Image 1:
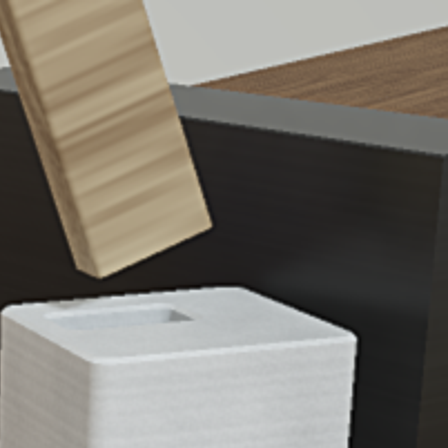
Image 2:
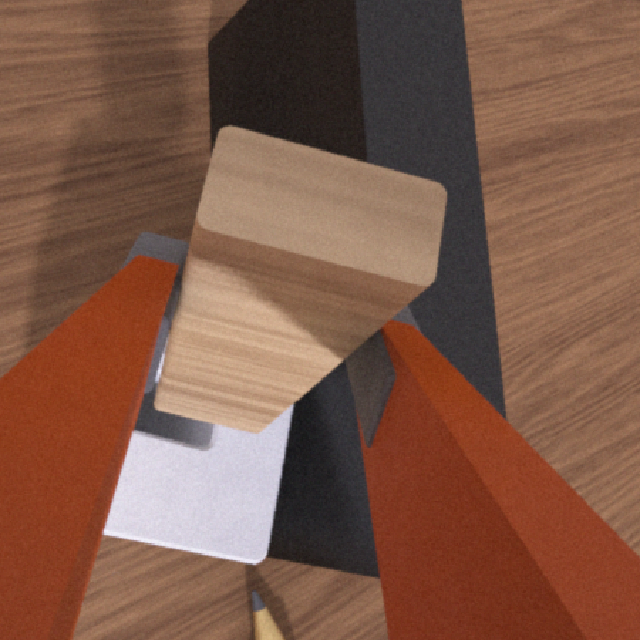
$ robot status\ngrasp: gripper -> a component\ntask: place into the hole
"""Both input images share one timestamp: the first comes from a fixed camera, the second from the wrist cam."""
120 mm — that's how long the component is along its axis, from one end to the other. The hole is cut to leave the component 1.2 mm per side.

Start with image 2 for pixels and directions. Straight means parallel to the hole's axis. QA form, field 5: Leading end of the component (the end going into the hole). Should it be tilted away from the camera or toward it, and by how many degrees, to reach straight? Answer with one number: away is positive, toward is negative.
-18°
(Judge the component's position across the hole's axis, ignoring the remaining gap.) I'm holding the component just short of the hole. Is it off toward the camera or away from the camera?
It's off away from the camera.
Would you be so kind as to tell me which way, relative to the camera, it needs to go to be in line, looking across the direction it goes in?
Toward the camera
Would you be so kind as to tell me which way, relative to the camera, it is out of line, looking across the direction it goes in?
Away from the camera
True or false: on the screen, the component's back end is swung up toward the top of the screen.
True
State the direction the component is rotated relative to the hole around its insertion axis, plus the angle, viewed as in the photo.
clockwise, 2°
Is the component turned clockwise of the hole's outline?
Yes.
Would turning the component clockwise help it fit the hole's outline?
No.
